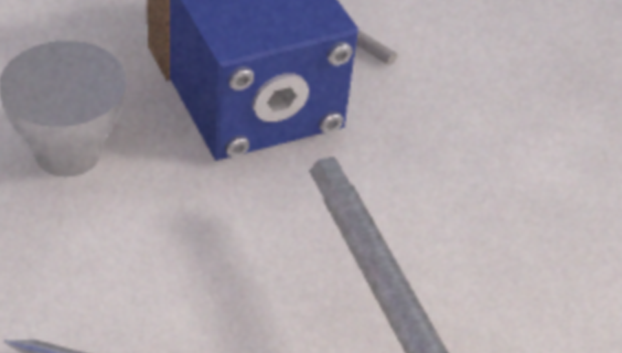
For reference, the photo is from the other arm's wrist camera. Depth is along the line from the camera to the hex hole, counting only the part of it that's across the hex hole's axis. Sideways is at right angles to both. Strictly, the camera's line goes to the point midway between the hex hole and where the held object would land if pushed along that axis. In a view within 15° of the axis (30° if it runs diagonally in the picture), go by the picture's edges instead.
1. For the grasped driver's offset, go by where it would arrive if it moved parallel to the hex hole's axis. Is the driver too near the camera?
Yes

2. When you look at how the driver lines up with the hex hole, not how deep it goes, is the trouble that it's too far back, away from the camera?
No

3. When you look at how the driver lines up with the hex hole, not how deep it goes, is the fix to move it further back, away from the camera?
Yes

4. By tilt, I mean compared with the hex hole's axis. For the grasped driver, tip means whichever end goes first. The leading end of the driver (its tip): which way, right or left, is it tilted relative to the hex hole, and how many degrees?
Right, 2.6°

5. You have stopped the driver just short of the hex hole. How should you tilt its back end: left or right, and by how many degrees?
Right, 2.6°
